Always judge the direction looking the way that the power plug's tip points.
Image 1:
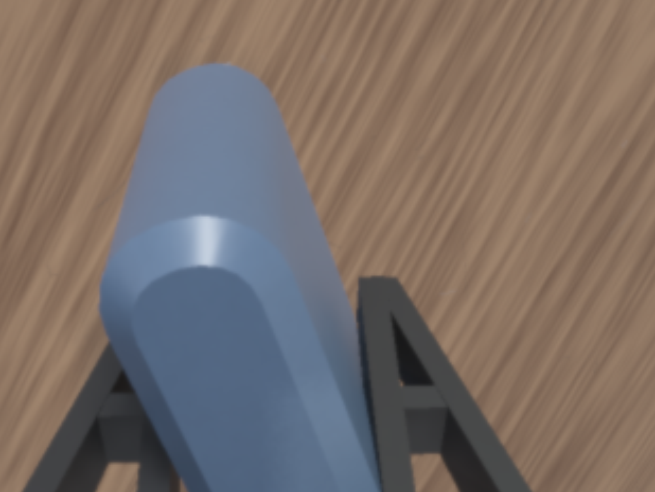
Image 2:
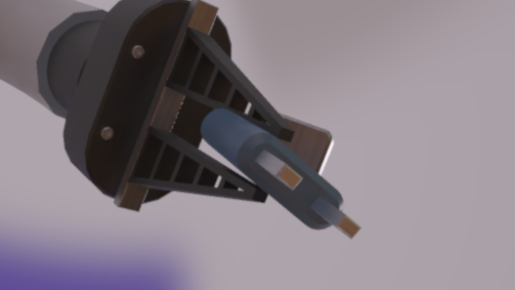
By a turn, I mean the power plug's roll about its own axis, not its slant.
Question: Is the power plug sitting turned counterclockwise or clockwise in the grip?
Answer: counterclockwise
